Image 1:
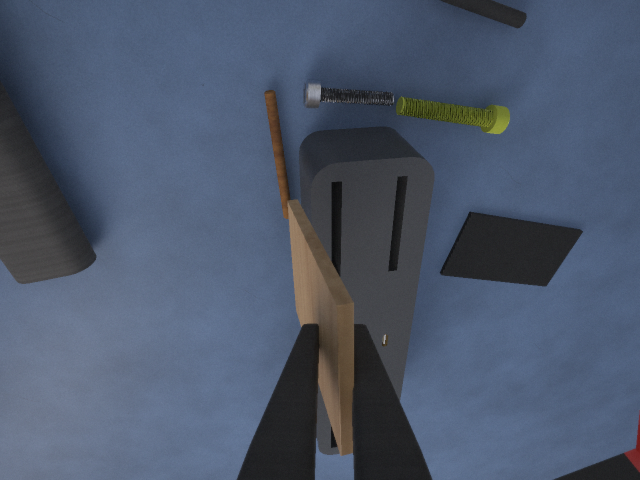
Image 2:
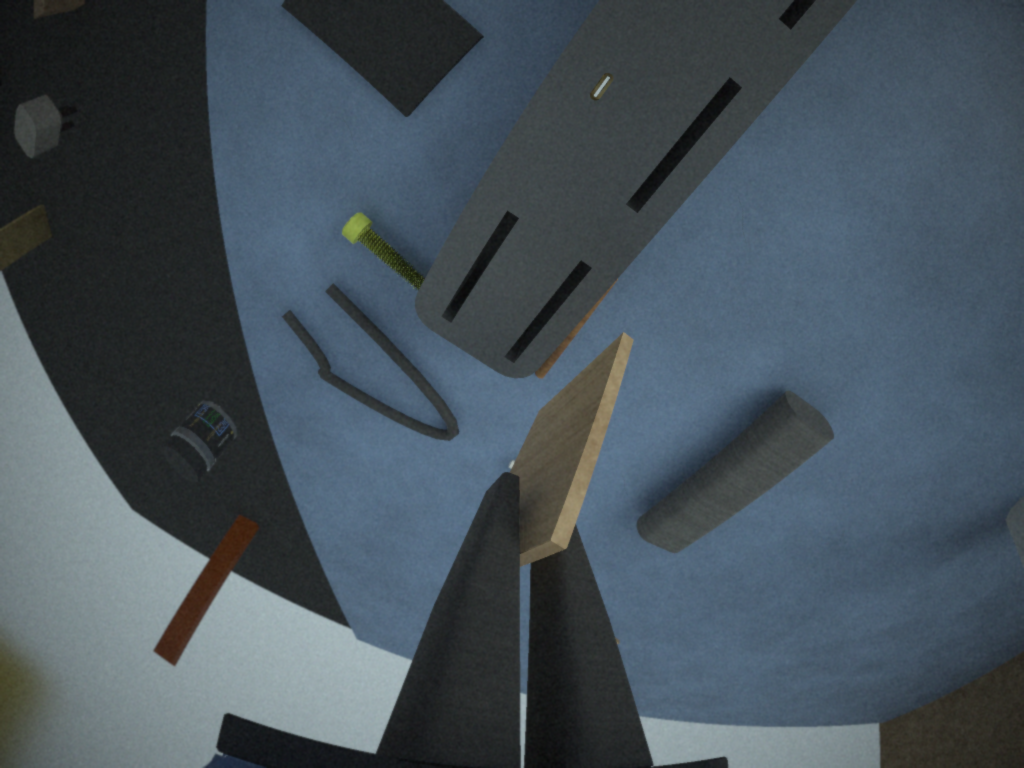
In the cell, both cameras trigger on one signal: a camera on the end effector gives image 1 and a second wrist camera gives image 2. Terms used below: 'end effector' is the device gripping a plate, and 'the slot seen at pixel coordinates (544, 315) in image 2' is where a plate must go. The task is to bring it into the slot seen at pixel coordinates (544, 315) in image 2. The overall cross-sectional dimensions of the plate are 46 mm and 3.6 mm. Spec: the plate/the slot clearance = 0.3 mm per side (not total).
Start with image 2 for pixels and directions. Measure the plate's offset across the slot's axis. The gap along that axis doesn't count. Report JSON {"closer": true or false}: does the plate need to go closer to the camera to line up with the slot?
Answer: {"closer": true}
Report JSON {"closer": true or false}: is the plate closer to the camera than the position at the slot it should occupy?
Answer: {"closer": false}
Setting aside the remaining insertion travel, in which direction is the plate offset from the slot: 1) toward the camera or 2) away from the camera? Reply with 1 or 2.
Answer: 2
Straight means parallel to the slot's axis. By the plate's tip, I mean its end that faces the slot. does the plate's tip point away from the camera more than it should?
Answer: no
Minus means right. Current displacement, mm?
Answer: -16.6 mm
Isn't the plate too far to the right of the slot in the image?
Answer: Yes
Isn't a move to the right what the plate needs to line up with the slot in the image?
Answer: No
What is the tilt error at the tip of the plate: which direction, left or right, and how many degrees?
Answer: Right, 6°
